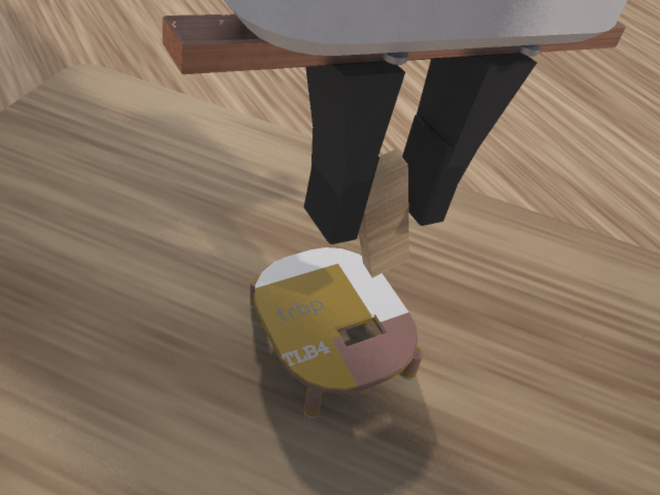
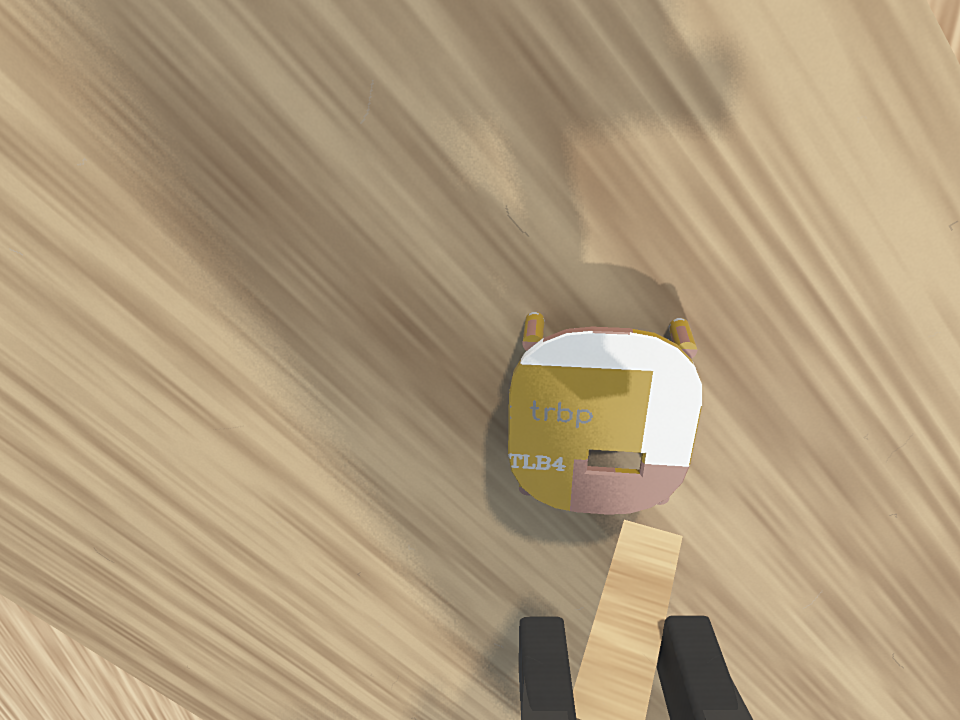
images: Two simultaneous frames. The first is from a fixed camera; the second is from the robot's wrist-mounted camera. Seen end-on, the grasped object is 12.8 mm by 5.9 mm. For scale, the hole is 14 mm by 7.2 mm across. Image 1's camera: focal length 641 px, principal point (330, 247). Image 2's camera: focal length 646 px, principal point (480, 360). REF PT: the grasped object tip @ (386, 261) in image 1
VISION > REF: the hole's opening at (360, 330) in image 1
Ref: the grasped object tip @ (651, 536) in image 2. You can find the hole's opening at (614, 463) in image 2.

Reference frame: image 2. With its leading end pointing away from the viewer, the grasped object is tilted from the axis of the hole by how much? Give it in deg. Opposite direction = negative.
-2

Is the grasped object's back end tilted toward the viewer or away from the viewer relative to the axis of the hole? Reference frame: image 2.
away

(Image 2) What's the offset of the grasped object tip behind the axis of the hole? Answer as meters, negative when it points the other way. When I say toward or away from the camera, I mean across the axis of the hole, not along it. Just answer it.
-0.0018

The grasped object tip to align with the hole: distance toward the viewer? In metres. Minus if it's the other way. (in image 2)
-0.0018

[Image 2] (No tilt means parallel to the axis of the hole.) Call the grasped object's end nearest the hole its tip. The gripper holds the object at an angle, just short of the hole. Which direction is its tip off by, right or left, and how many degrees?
Right, 17 degrees

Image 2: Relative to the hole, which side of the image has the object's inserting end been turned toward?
Right

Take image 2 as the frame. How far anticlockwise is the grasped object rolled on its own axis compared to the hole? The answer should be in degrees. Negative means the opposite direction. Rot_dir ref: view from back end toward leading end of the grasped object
0
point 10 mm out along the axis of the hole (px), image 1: (365, 311)
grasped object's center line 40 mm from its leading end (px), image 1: (380, 180)
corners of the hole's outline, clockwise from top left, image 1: (336, 328), (374, 315), (384, 332), (346, 345)
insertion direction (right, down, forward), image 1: [-0.10, 0.69, 0.72]
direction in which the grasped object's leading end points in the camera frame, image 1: [0.11, 0.52, 0.85]
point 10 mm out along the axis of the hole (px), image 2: (617, 489)
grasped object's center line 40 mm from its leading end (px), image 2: (608, 707)
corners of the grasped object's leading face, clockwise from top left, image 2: (624, 519), (682, 536), (678, 553), (621, 536)
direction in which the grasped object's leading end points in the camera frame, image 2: [0.39, -0.56, 0.73]
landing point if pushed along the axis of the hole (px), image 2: (639, 455)
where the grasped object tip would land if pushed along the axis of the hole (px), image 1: (372, 317)
